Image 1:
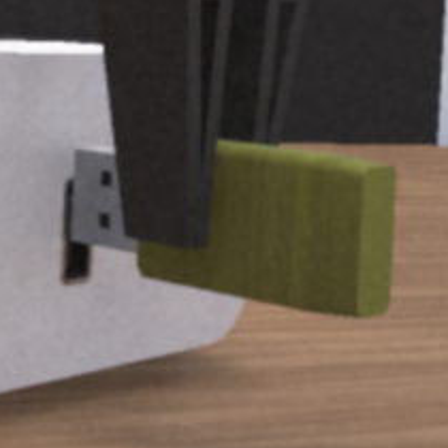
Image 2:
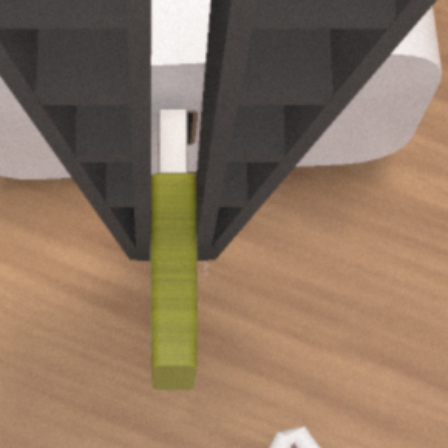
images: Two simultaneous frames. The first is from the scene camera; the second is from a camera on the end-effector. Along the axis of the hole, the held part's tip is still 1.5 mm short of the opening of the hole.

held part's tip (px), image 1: [83, 193]
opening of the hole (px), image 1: [78, 231]
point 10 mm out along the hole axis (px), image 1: [140, 242]
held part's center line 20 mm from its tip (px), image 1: [208, 213]
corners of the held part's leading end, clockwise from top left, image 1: [73, 147], [97, 145], [93, 238], [69, 241]
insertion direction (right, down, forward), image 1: [-0.73, -0.05, 0.68]
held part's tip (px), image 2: [172, 124]
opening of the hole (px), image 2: [177, 128]
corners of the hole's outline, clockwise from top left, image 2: [163, 113], [193, 112], [190, 143], [162, 144]
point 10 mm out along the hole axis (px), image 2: [181, 183]
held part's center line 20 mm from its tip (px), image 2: [172, 238]
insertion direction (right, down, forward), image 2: [-0.06, -0.95, 0.31]
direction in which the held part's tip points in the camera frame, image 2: [0.00, -0.95, 0.31]
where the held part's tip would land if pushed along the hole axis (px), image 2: [171, 115]
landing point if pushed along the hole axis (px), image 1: [74, 191]
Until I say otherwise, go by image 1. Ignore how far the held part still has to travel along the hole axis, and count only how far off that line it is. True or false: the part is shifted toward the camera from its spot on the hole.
True
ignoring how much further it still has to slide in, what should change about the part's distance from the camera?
make it farther
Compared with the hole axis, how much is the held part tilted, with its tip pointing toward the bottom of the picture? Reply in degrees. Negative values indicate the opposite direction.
-1
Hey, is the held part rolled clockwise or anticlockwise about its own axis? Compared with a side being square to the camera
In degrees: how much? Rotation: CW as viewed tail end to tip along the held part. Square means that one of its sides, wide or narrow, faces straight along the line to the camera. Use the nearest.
anticlockwise, 10°
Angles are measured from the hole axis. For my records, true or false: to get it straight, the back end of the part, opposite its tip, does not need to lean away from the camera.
False
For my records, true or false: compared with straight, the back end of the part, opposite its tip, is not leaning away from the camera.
True
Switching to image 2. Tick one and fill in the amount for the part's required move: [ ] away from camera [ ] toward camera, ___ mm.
Away from camera, 5.3 mm
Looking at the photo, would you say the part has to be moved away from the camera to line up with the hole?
Yes
